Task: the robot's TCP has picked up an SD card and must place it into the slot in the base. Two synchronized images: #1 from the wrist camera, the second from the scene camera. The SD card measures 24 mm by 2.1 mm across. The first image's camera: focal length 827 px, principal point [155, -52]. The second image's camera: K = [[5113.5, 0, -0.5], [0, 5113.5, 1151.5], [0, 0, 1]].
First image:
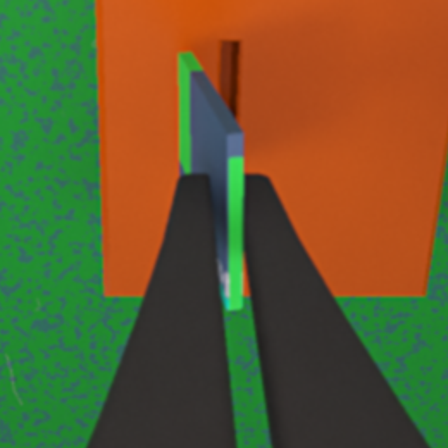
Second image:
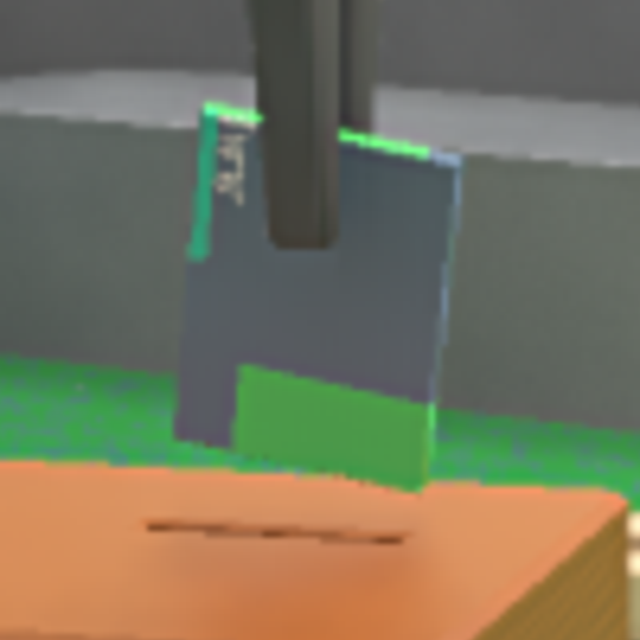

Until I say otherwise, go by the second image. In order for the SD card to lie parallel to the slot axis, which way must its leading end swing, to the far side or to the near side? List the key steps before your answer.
If it were straight, the SD card would be seen about 77° from end-on
It's seen about 65° from end-on
Its tail end leans 77 - 65 = 12° to the near side, so its leading end points to the far side
Answer: near side

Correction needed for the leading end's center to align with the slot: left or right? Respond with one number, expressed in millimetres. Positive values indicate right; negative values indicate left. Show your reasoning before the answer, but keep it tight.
Leading end at [298, 463], slot at [270, 530]
Gap along the axis ≈ 4.5 mm
Pushed straight in, it lands at [300, 511]
Its miss has a component of 29.6 px right
Scale that way ≈ 11.0 px/mm
Offset = 29.6 / 11.0 = 2.7 mm
Answer: -2.7

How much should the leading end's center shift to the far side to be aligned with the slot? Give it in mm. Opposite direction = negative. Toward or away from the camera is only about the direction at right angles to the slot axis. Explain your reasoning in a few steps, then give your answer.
The second image: leading end at [298, 463], slot at [270, 530]
The first image: leading end at [185, 122], slot at [228, 108]
Let g be the gap along the axis, d the offset away from the second image's camera, and s the offset to the right in the second image
s ≈ 2.7 mm
In the second image it looks 6.0 mm out along the axis: 0.97 g + 0.24 d = 6.0
In the first image it looks -7.2 mm across the axis (right is positive): -0.98 d - 0.18 s = -7.2
Solving: g = 4.5 mm, d = 6.9 mm
Answer: -6.9
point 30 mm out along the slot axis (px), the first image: [246, 231]
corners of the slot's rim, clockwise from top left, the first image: [221, 42], [239, 42], [234, 170], [217, 170]
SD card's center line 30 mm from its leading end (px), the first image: [231, 216]
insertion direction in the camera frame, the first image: [0.00, -0.36, 0.93]
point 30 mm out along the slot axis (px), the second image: [262, 199]
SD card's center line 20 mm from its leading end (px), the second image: [318, 259]
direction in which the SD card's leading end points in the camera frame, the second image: [-0.06, 0.83, 0.55]
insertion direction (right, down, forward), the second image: [0.04, 0.93, 0.36]
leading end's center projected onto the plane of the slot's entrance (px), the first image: [184, 107]
